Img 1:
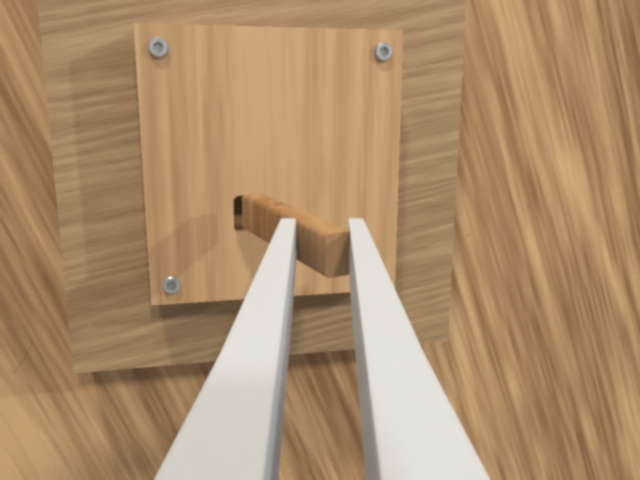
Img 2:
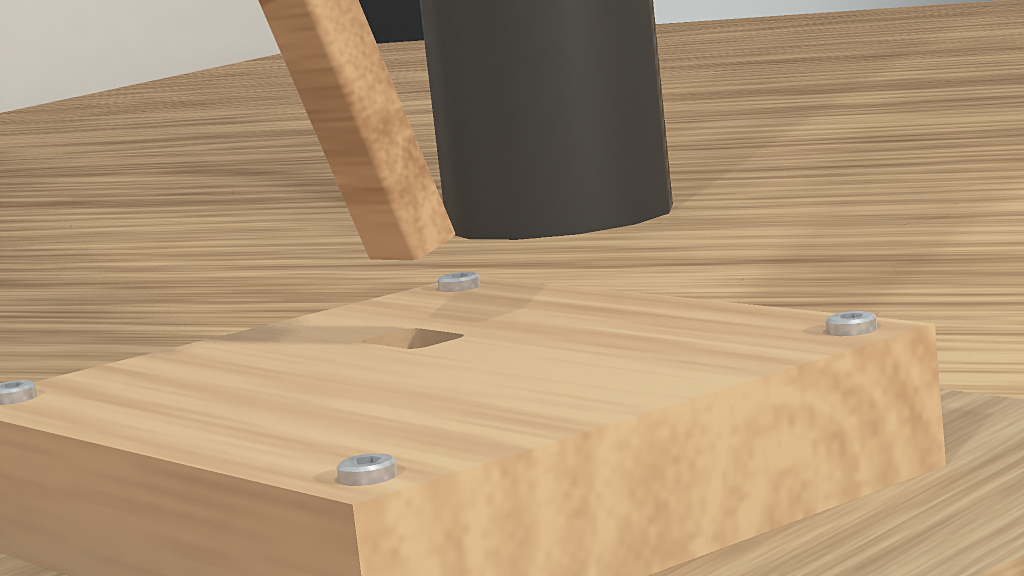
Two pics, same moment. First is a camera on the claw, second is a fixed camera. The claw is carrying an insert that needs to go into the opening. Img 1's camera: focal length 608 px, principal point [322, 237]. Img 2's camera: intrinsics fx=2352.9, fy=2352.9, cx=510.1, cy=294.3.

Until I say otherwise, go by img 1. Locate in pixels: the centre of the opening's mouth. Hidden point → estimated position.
[247, 214]

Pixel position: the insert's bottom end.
[253, 211]

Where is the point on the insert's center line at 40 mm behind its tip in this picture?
[336, 253]

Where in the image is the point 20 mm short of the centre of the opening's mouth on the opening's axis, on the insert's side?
[255, 230]

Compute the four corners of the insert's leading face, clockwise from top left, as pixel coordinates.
[242, 194], [264, 192], [264, 227], [242, 229]

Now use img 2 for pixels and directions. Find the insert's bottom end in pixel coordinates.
[411, 246]

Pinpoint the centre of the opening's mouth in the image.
[412, 338]

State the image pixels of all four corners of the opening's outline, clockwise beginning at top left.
[355, 341], [410, 327], [470, 335], [414, 350]

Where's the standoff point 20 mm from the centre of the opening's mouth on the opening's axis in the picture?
[389, 146]

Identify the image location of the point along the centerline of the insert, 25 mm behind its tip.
[316, 20]

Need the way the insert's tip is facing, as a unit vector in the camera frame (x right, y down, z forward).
[0.36, 0.88, 0.32]

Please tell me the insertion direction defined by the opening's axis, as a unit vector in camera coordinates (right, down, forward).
[0.11, 0.98, 0.18]

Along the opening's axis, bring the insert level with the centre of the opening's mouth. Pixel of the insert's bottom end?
[423, 341]

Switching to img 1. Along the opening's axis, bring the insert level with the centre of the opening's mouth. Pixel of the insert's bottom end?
[249, 204]

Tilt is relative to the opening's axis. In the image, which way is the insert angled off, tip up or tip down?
Tip up

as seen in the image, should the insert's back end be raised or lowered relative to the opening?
it should be raised.

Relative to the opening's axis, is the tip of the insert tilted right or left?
left

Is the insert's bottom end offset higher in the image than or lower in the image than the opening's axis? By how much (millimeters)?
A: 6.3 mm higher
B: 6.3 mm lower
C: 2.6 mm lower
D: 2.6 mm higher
D

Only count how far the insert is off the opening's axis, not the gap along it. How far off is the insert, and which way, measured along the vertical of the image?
2.6 mm toward the top

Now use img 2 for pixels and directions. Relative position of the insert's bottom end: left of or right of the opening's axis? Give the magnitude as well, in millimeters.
right, 1.0 mm

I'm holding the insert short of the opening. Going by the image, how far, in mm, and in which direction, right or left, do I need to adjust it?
1.0 mm, left
